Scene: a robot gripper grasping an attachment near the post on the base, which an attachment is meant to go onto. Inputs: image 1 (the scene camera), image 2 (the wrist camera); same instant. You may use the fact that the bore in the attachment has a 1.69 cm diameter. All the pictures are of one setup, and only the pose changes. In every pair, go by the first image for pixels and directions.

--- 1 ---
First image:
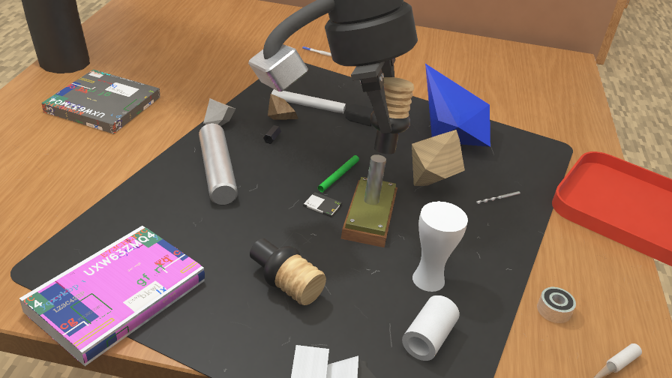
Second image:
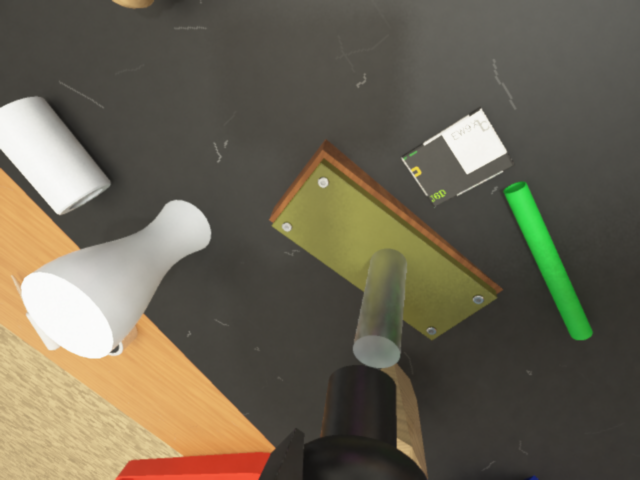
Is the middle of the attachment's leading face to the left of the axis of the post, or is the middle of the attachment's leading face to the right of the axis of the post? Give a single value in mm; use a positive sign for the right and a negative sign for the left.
5
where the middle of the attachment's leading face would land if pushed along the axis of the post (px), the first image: (383,159)
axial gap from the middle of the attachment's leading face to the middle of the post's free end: 11 mm

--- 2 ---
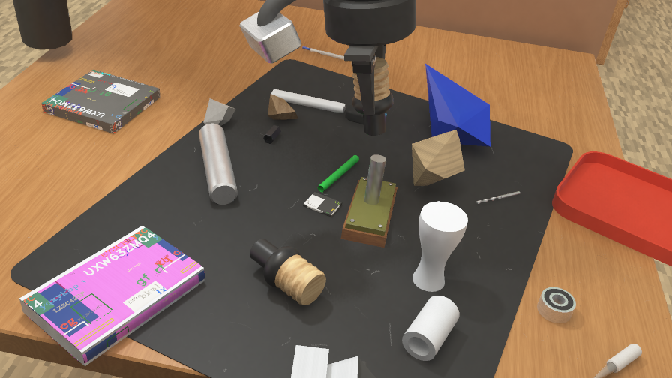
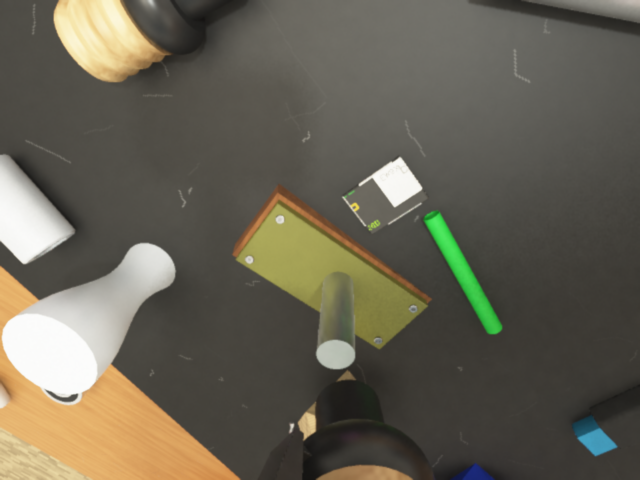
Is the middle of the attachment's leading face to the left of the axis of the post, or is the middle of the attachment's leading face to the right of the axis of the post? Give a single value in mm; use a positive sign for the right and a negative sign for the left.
-7
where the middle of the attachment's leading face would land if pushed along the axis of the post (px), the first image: (371,157)
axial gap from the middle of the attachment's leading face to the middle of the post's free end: 30 mm
